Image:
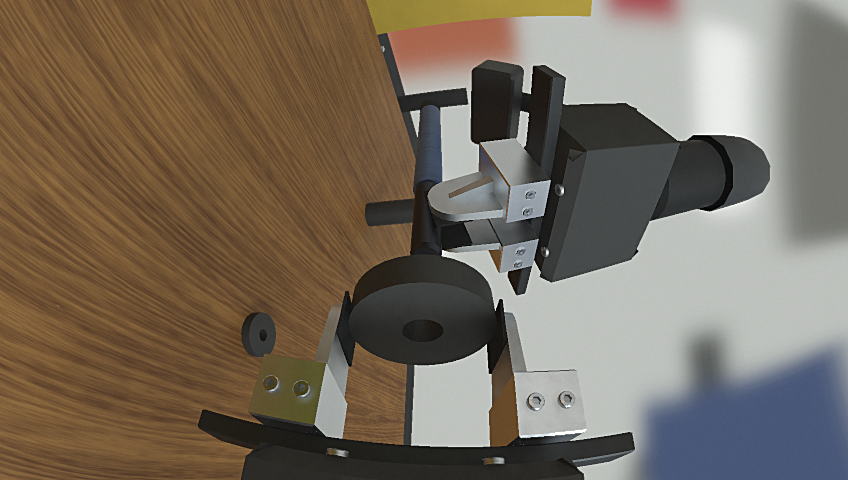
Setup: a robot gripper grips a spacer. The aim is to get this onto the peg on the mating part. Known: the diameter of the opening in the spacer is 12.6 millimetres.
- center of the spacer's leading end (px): (422, 303)
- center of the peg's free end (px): (426, 256)
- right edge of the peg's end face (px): (438, 256)
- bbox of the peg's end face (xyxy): [413, 247, 438, 264]
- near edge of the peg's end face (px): (426, 247)
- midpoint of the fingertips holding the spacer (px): (422, 316)
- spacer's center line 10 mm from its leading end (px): (422, 329)
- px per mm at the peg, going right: 2.7
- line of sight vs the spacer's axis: 52.1°
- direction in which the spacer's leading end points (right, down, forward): [0.00, -0.66, 0.75]
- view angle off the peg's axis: 46.2°
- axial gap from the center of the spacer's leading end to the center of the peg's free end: 22.2 mm
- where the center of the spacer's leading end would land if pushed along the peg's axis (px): (424, 254)
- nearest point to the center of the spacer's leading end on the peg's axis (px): (424, 305)
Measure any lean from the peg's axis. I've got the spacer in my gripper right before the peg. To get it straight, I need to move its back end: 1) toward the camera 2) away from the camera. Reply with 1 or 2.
2
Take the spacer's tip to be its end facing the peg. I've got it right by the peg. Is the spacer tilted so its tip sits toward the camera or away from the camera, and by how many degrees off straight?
Tip away from the camera, 2.1°
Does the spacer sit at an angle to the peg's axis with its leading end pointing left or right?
left
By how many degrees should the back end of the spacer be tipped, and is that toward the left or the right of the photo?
1.6°, toward the left.
